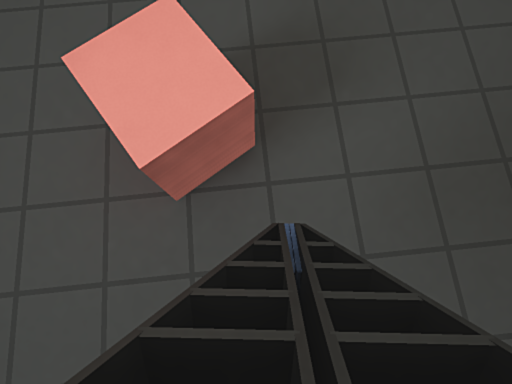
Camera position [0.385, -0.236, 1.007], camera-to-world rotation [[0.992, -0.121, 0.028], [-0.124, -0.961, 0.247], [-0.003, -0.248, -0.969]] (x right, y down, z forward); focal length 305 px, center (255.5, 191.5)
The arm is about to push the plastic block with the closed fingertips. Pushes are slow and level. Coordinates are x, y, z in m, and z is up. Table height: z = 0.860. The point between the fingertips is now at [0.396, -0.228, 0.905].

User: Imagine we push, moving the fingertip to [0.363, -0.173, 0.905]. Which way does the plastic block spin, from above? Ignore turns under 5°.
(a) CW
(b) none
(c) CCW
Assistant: b
